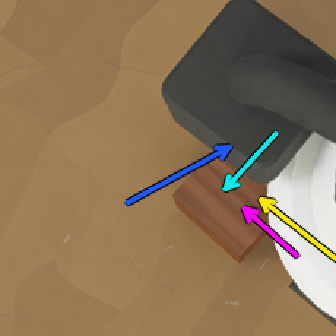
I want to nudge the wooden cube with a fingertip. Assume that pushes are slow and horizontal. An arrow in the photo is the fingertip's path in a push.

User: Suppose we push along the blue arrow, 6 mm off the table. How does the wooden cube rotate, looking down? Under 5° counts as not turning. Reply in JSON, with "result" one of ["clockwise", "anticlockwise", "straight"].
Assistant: {"result": "clockwise"}
